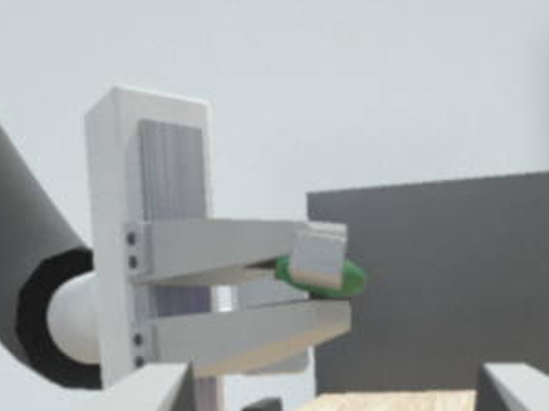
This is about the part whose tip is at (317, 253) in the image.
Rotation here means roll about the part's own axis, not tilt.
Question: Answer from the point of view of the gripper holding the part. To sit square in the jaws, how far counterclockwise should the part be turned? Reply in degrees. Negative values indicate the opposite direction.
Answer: -13
